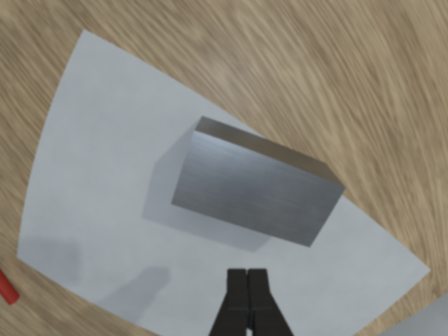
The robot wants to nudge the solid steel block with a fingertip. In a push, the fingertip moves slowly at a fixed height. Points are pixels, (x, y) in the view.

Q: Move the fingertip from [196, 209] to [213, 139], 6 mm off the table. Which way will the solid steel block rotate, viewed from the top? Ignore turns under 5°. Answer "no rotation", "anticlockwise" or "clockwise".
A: clockwise
